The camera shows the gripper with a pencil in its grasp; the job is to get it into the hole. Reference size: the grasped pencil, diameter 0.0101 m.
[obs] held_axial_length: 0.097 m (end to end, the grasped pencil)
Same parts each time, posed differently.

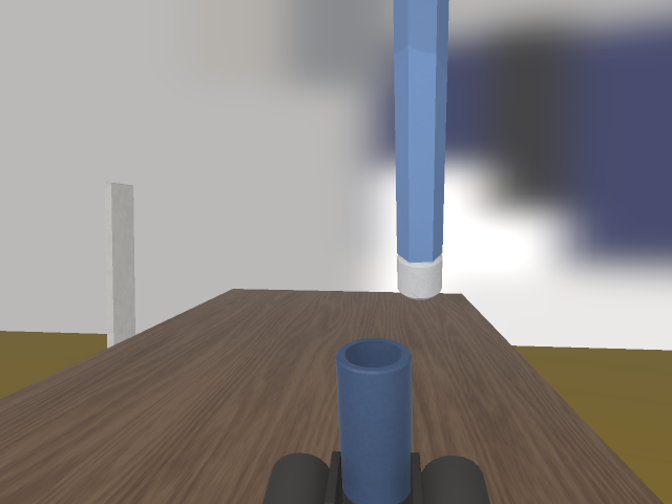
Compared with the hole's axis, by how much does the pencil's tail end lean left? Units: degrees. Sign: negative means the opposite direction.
0

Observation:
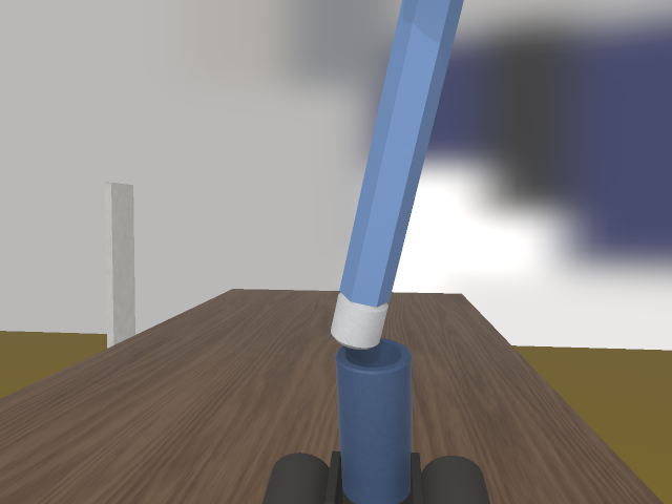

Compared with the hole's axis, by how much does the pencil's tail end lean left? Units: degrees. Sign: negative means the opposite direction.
-14
